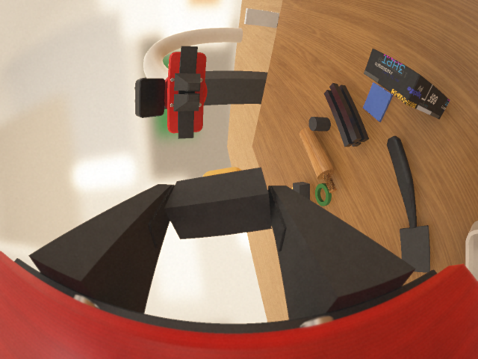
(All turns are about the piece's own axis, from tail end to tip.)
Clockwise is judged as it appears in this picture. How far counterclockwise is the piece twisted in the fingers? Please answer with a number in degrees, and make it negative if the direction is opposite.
11
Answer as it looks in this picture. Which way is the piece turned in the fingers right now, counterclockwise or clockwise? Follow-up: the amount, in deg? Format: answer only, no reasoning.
11° counterclockwise
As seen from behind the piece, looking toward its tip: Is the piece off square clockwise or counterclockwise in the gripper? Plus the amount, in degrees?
11° counterclockwise
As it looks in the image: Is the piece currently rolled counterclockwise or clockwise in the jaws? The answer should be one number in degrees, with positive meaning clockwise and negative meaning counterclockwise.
-11
